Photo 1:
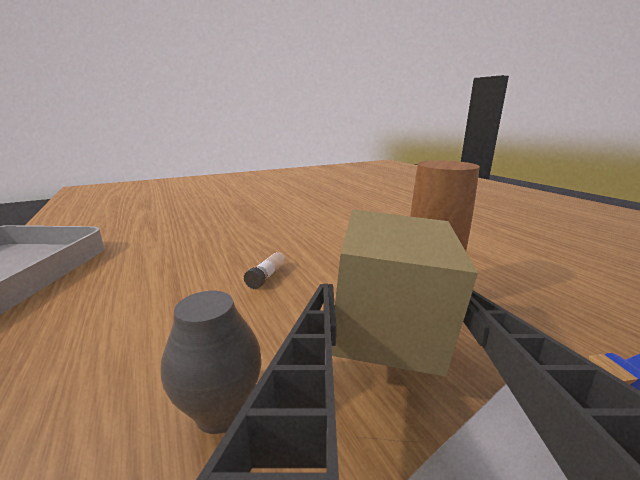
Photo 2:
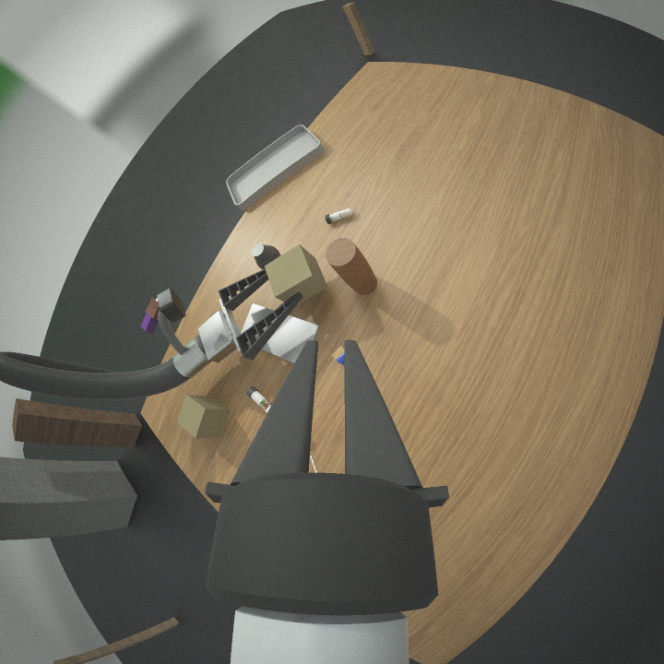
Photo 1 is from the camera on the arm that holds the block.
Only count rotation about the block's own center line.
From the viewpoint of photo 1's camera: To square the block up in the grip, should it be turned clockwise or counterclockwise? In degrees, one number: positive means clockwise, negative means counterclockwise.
-4
